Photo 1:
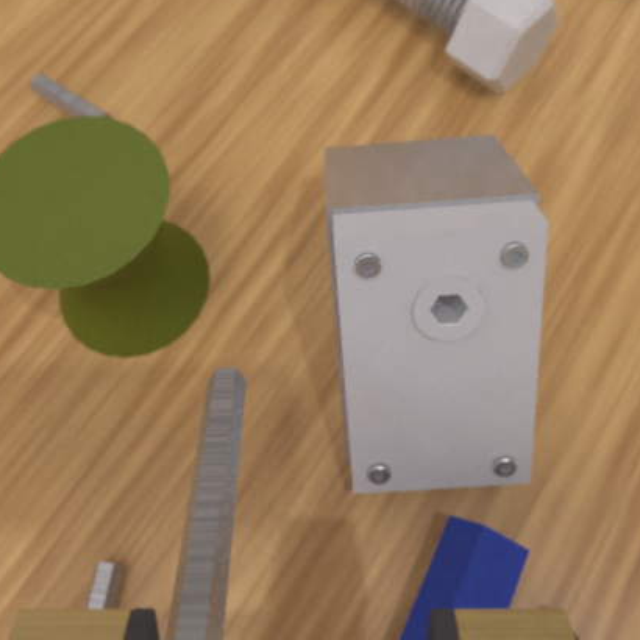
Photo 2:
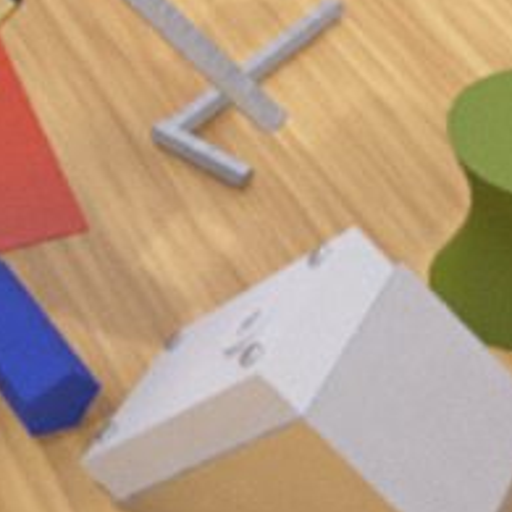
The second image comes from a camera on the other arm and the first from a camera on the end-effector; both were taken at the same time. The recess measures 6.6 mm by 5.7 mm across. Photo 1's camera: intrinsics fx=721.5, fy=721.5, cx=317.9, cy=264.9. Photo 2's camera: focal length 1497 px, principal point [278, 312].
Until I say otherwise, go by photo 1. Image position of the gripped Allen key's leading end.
[227, 379]

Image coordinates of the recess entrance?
[449, 310]

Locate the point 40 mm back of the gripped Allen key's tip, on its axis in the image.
[198, 604]

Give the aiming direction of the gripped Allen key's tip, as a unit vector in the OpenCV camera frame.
[-0.03, -0.48, 0.88]

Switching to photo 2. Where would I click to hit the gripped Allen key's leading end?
[278, 125]

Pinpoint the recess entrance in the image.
[246, 322]

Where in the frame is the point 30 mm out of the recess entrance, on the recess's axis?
[119, 196]

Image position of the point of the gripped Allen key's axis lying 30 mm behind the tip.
[156, 10]

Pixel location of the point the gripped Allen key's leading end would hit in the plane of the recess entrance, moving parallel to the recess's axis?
[339, 189]

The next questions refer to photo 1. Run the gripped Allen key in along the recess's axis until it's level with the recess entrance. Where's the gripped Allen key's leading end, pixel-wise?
[237, 326]

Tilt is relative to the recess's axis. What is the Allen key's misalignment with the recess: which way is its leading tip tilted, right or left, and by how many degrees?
Left, 2 degrees

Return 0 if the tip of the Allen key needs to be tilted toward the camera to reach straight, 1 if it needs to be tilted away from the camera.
1

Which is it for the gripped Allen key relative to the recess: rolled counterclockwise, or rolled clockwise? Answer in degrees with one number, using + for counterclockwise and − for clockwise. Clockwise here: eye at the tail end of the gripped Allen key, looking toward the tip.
-5

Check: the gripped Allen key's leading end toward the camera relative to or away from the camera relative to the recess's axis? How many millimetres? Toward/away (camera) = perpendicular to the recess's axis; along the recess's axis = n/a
Away, 1 mm

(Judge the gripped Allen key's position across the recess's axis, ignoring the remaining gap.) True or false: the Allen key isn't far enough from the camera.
False

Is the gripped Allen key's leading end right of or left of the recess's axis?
Left

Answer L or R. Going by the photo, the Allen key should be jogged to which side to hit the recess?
R
